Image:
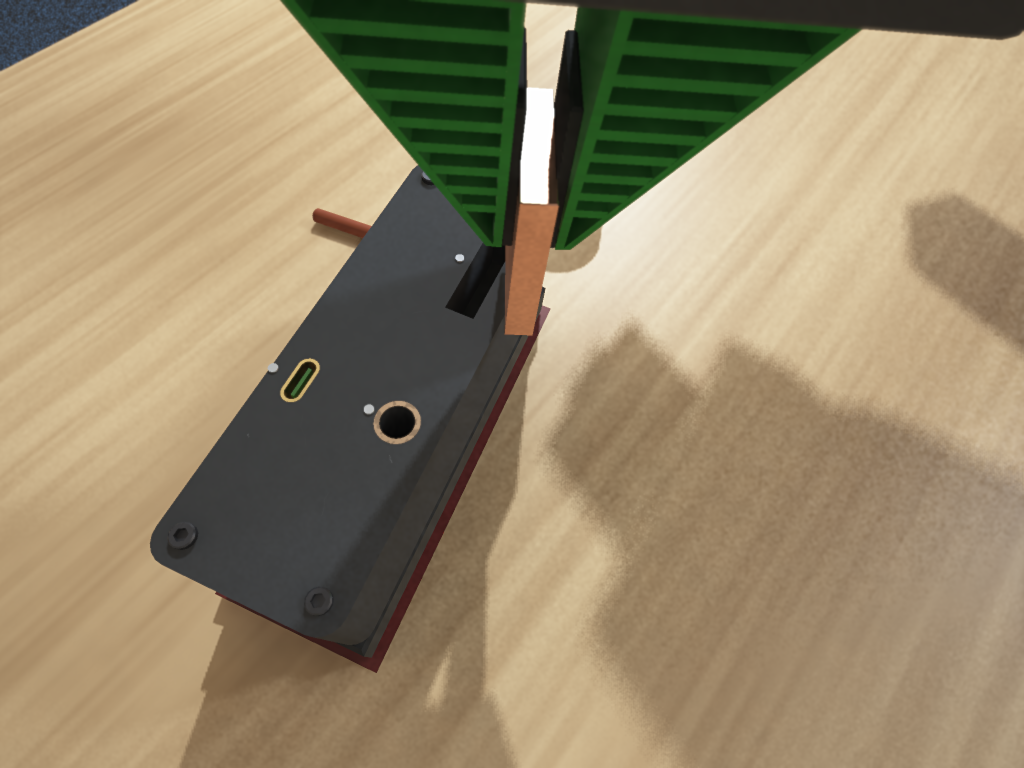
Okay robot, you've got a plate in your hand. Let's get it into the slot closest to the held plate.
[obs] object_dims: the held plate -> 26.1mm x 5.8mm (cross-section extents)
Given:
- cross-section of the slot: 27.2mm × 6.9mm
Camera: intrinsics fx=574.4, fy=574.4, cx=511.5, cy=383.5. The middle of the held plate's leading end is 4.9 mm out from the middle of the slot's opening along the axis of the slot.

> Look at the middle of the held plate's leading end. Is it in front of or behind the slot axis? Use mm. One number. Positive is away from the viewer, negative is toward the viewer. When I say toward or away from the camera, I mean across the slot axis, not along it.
-7.1

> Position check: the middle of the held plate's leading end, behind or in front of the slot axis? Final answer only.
in front

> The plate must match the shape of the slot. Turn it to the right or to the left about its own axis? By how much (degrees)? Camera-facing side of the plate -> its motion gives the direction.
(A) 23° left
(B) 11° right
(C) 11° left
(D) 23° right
A

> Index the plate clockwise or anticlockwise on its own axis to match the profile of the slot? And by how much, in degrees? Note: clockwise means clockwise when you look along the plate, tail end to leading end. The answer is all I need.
clockwise, 23°

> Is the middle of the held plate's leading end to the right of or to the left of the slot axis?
right

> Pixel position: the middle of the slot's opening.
(484,268)

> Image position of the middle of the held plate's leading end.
(518,284)

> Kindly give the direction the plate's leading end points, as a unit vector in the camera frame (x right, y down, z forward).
[-0.07, 0.44, 0.89]

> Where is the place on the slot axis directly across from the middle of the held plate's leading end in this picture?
(485,254)

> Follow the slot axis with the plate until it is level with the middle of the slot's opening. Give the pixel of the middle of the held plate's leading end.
(516,297)
